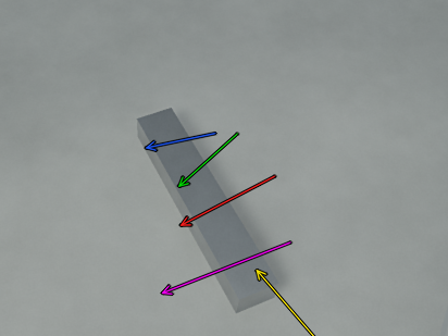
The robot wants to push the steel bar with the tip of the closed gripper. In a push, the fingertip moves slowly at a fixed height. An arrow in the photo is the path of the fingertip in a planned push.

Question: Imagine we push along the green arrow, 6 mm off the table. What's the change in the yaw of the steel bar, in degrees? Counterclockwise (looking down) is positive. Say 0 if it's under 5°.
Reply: 25
